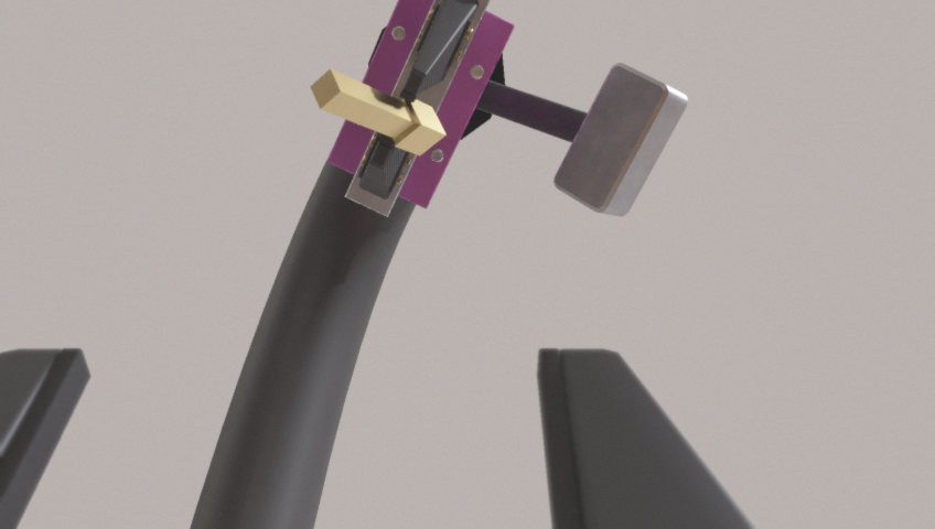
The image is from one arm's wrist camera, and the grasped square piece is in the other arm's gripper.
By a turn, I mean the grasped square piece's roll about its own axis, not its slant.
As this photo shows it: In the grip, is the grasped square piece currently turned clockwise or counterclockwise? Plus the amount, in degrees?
Clockwise, 27 deg
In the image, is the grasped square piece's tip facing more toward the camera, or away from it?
Toward
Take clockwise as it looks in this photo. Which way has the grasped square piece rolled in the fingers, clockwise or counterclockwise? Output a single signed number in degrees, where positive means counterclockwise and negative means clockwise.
-27
